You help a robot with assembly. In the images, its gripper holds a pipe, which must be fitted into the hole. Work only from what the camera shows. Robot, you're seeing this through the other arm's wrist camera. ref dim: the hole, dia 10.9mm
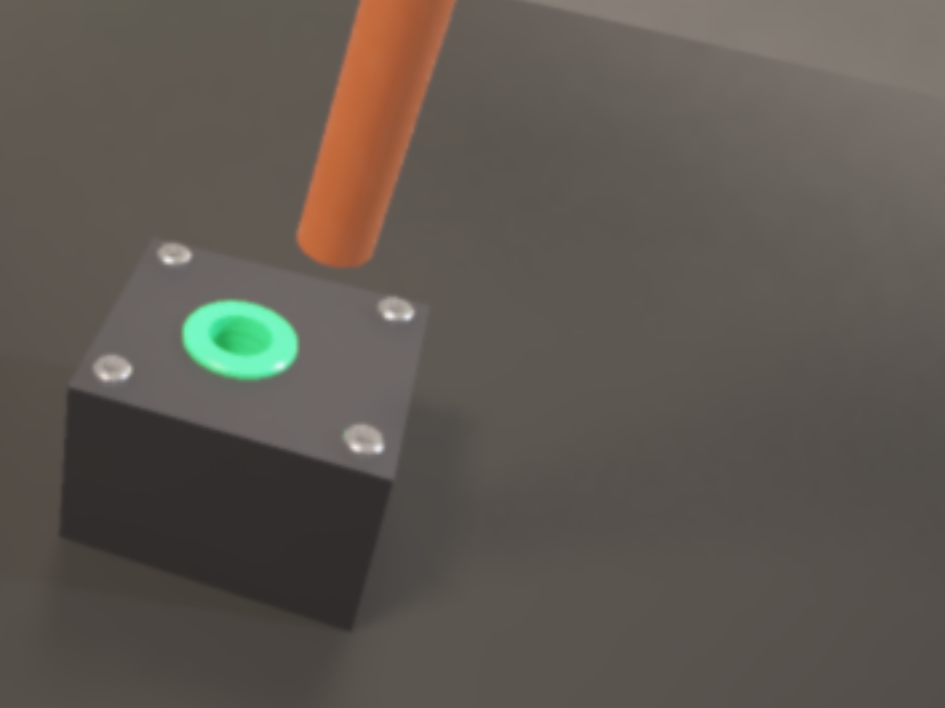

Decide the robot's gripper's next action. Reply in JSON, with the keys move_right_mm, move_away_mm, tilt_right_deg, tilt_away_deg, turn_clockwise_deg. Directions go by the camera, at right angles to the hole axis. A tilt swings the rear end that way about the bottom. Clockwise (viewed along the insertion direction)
{"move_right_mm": -10.9, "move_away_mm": 27.6, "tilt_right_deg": -4, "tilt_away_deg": 5, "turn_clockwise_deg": 0}
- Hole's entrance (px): (240, 335)
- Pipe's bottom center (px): (334, 242)
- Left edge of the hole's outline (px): (208, 329)
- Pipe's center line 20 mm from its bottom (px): (373, 114)
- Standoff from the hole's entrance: 39.5 mm
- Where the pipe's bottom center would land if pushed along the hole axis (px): (289, 462)
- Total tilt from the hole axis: 7 degrees
